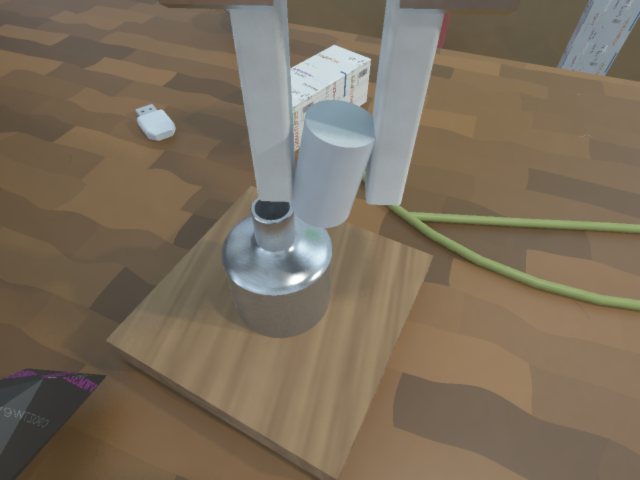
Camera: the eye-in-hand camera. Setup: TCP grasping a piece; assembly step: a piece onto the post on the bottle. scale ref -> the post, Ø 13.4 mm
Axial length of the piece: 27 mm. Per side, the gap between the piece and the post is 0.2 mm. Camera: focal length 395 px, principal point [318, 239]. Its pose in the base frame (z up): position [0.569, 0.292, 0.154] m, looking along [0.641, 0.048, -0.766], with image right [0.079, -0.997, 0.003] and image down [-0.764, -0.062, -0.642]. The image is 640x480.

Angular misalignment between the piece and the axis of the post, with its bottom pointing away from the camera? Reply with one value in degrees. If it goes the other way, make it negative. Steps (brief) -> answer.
Bottom at [320, 204]
20 mm back along its center line: [335, 148]
If it were straight, that would be at [321, 144]
The difference has a component of 3.3 px closer to the camera
At about 2.64 px/mm, that's 3.3 / 2.64 = 1.2 mm
Its top leans asin(1.2 / 20) = 3° that way, so its bottom points farther from the camera
Final answer: 3
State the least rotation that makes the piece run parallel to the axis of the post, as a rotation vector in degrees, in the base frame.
[-10, 2, 0]
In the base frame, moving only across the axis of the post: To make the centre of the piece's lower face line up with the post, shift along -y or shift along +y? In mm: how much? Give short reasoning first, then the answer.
Move right ≈ -14.1 mm, along [0.16, -0.99, 0.00]
Move farther from the camera ≈ 10.2 mm, along [0.99, 0.16, 0.00]
y: -14.1 × -0.99 + 10.2 × 0.16 = 15.6 mm
Final answer: +y, 15.6 mm
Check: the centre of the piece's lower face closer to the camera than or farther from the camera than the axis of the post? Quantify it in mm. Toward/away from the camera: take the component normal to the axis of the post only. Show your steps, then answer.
Bottom at [320, 204], post at [272, 207]
Gap along the axis ≈ 10.2 mm
Pushed straight on, it lands at [320, 229]
Its miss has a component of 24.9 px closer to the camera
Scale that way ≈ 2.43 px/mm
Offset = 24.9 / 2.43 = 10.2 mm
Final answer: Closer, 10.2 mm
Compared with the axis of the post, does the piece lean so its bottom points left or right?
Left
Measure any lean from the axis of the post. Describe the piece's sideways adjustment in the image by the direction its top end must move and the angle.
Left, 9°
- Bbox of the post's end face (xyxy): [250, 192, 293, 223]
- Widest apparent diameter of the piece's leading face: 60 px
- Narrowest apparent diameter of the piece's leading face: 44 px
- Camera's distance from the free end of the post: 12.3 cm
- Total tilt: 10 degrees
